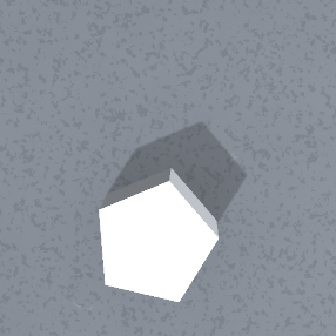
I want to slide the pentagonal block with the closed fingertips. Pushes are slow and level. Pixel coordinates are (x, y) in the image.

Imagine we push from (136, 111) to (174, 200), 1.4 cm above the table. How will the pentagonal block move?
It slides, and turns clockwise by about 25° (seen from above).
